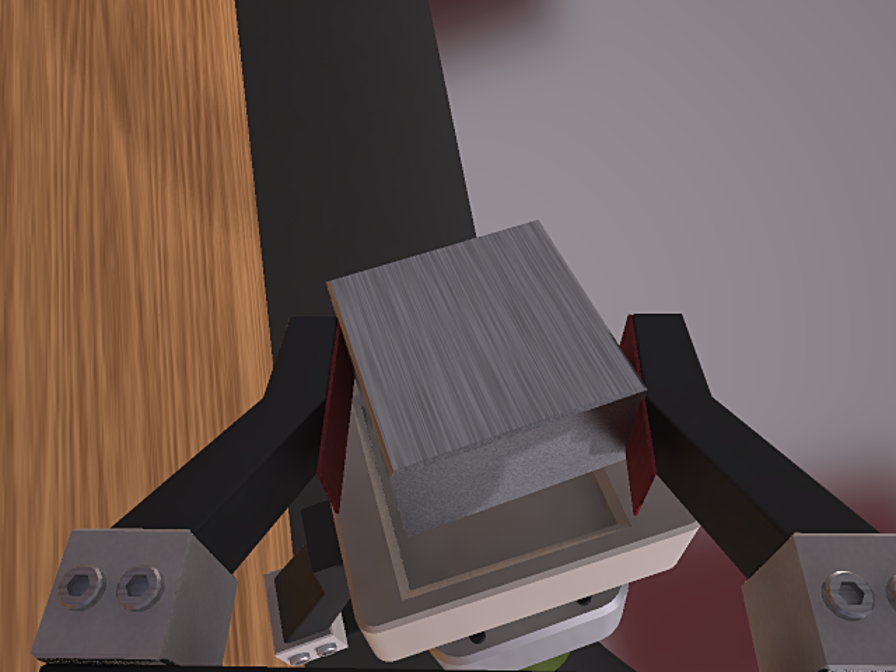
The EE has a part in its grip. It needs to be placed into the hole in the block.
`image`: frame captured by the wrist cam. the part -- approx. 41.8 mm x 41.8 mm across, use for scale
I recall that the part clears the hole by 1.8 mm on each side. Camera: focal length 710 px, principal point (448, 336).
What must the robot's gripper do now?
Turn the part 3° clockwise, as seen from its back end. Then slide it straight in.
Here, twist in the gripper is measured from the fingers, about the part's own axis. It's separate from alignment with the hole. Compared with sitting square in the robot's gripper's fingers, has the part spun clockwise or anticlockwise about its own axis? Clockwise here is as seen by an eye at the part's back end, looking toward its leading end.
Anticlockwise
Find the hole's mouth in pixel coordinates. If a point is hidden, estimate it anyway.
(481, 457)
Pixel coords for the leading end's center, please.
(478, 405)
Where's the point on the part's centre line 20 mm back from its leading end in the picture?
(474, 342)
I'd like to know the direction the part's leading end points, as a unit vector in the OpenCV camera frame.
[0.06, 0.61, 0.79]
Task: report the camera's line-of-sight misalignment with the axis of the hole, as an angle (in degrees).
26°
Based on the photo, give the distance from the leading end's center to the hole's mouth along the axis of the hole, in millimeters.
24.7 mm
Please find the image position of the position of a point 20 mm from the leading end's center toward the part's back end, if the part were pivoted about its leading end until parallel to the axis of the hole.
(476, 345)
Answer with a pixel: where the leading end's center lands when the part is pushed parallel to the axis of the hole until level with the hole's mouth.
(480, 461)
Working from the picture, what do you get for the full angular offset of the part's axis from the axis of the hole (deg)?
2°
